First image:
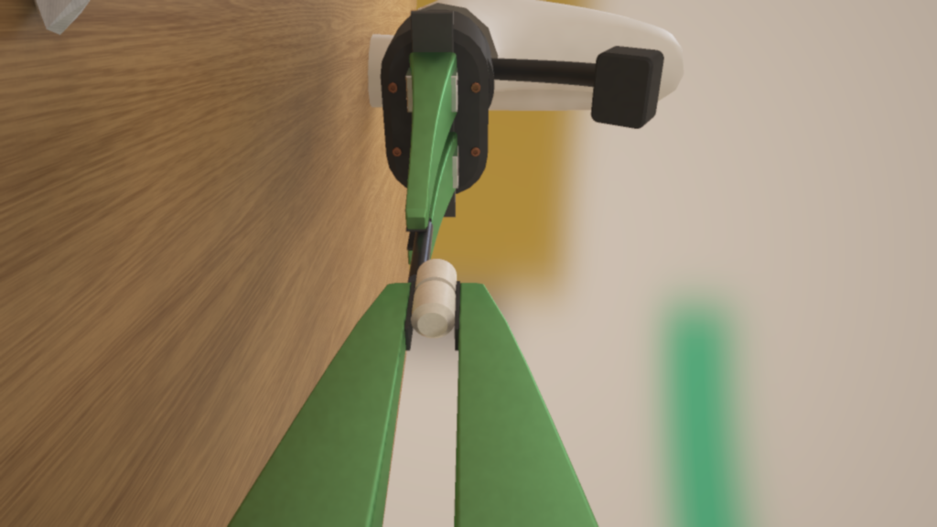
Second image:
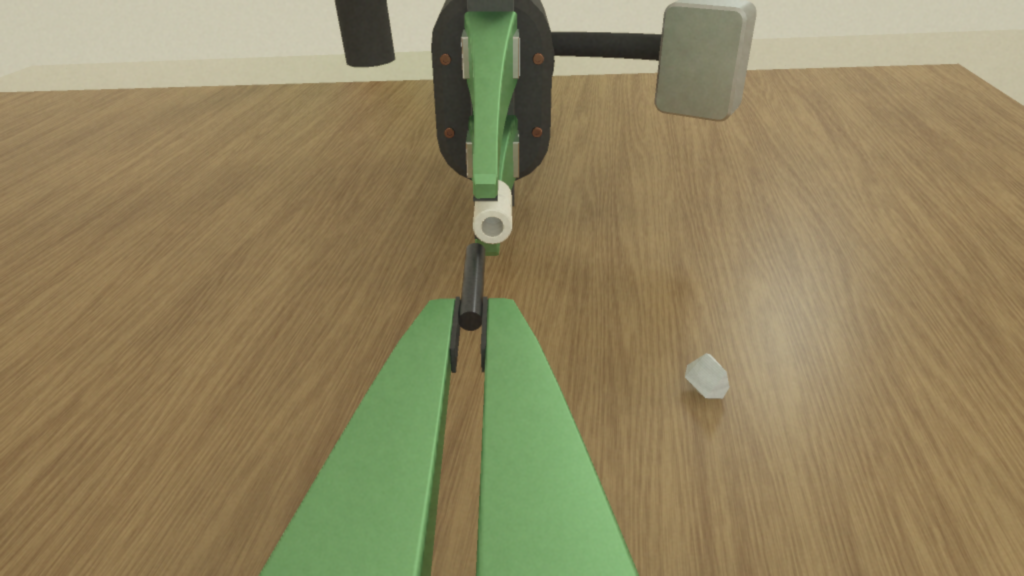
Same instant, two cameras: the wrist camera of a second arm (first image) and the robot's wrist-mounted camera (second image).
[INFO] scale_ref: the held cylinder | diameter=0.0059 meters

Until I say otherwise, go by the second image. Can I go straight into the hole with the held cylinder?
No. Move the held cylinder 4 mm right and 6 mm towards the camera. Then guide it straight in.
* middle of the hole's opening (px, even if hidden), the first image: (436, 275)
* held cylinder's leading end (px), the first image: (417, 282)
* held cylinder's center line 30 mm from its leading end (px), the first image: (423, 234)
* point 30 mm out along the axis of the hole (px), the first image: (441, 226)
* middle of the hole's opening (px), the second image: (492, 227)
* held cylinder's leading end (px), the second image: (475, 251)
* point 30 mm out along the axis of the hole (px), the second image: (490, 280)
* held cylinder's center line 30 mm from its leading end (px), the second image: (471, 309)
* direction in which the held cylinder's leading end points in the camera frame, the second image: [-0.01, -0.52, 0.86]
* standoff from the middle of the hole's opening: 4 mm
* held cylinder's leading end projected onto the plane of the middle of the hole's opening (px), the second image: (476, 245)
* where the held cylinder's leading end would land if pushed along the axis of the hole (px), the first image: (416, 289)
